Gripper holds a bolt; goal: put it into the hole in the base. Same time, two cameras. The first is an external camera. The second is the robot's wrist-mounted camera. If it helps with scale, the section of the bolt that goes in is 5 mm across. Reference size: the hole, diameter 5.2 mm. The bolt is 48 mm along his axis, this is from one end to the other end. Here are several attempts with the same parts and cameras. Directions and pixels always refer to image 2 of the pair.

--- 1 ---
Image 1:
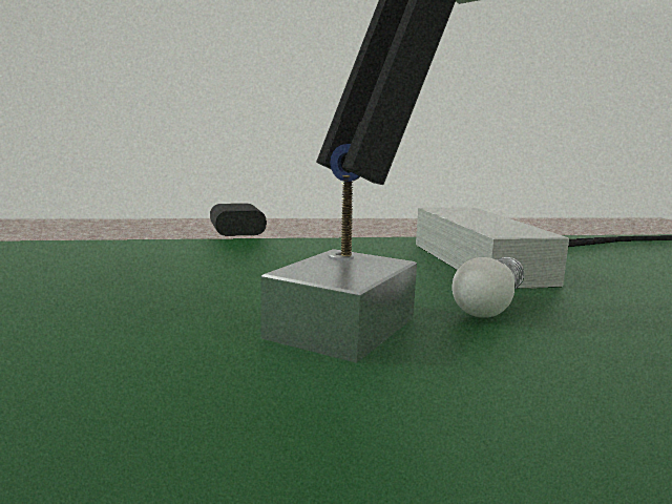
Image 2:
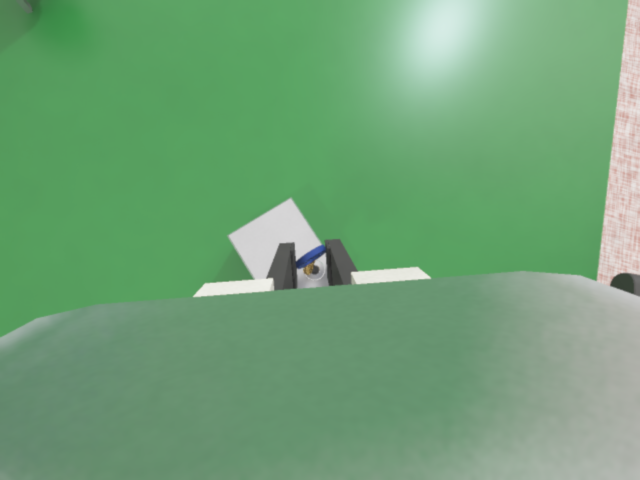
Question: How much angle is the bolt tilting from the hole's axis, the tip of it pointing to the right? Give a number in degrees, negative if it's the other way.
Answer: -2
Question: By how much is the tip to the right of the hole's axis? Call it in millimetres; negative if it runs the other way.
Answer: -3.8
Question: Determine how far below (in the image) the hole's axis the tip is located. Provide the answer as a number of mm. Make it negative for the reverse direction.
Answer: 0.5
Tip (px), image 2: (307,270)
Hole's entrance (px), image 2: (314,269)
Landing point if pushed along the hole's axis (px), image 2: (307,270)
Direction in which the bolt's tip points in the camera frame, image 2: [-0.07, 0.23, 0.97]

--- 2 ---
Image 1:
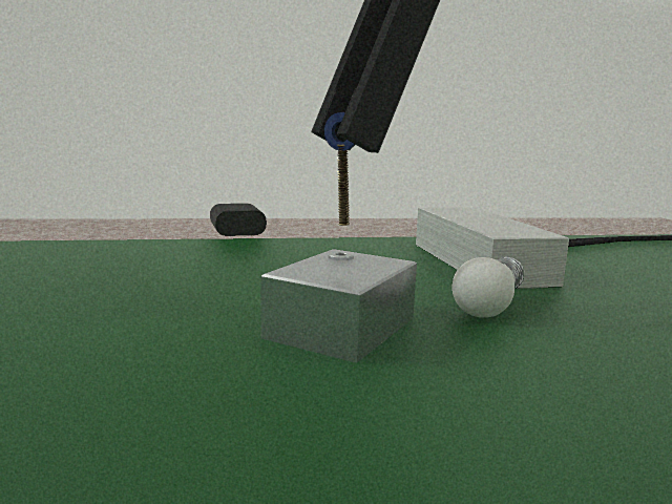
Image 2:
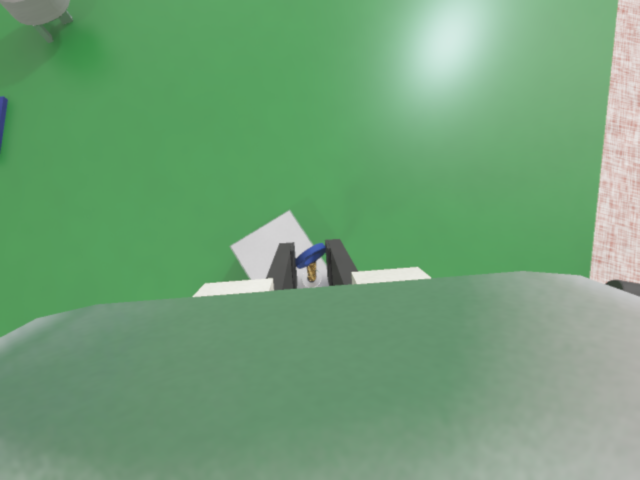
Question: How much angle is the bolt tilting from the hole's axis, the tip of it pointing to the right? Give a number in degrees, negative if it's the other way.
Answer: 0
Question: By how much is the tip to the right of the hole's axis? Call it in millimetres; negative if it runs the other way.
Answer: 0.6
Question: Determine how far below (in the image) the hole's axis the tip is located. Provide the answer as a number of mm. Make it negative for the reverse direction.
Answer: 1.3
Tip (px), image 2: (312,276)
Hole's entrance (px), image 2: (311,278)
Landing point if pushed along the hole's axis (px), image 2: (312,280)
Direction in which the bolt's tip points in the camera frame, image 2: [0.00, 0.32, 0.95]
